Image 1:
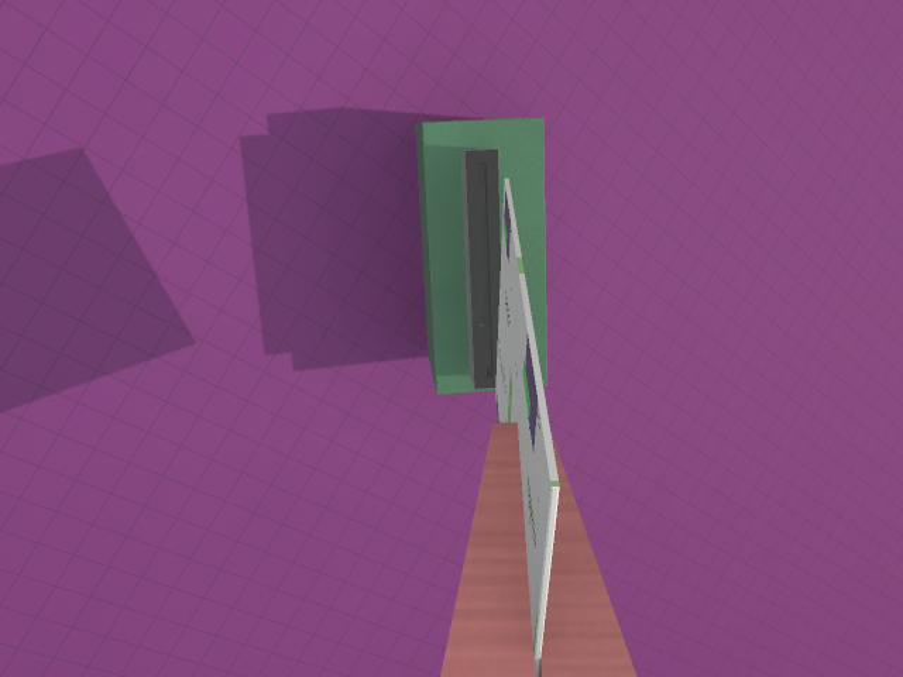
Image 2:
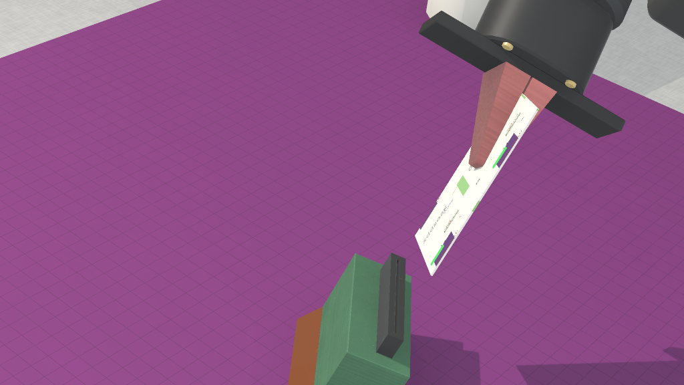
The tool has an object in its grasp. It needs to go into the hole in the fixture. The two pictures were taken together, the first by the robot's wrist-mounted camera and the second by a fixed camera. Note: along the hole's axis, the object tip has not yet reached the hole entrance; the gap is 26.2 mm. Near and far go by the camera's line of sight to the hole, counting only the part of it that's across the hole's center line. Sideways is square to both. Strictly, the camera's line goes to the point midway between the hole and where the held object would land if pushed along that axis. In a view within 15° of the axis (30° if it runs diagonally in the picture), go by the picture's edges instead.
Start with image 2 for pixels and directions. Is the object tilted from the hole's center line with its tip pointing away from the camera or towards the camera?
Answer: towards
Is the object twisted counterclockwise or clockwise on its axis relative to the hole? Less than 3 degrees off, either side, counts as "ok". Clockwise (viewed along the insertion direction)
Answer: ok
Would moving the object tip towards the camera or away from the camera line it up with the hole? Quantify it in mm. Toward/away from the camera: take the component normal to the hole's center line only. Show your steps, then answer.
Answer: Image 2: tip at (423, 255), hole at (397, 294)
Image 1: tip at (501, 294), hole at (485, 273)
Let g be the gap along the axis, d the offset away from image 2's camera, and s the offset to the right in image 2
s ≈ 0.0 mm
In image 2 it looks 21.6 mm out along the axis: 0.82 g + 0.57 d = 21.6
In image 1 it looks 0.0 mm across the axis (right is positive): -0.81 d - 0.59 s = 0.0
Solving: g = 26.3 mm, d = 0.0 mm
=> 0.0 mm
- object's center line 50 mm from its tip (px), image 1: (518, 448)
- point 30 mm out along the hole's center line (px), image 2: (426, 249)
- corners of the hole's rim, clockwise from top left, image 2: (397, 260), (399, 261), (397, 331), (394, 330)
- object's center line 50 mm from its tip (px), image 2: (481, 163)
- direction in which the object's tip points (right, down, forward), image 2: [-0.51, 0.83, 0.21]
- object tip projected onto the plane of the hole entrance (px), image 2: (397, 294)
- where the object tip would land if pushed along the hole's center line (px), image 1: (485, 273)
